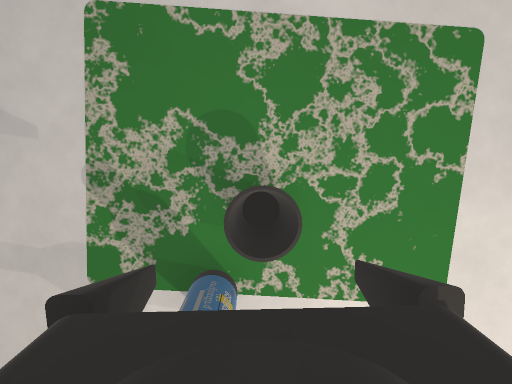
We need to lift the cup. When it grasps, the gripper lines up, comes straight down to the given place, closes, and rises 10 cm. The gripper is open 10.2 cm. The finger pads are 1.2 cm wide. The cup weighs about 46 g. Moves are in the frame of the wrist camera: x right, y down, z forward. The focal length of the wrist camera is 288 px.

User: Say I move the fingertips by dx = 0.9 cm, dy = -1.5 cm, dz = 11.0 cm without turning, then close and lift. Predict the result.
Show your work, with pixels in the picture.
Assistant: Open fingertips: (208, 223) and (322, 220)
Their height above the table: 6.8 cm
Way in: clear.
The fingers overlap it by 0.3 cm from their tips.
Width at the pads: 6.8 cm
Once gripped, the pads press on it head-on.
Weight: about 46 g
Center of mass: (261, 215), 0.2 cm horizontally from the middle of where it's gripped
The pads can hold that.
Answer: It's held firmly, and lifts cleanly.

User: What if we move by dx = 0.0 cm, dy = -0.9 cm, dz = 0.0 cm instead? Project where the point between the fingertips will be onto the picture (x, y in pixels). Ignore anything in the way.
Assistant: (255, 254)

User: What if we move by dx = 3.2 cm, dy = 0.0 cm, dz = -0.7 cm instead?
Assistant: (320, 276)

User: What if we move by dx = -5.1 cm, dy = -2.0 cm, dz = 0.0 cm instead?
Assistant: (156, 233)

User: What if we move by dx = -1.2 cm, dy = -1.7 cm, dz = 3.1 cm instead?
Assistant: (236, 231)
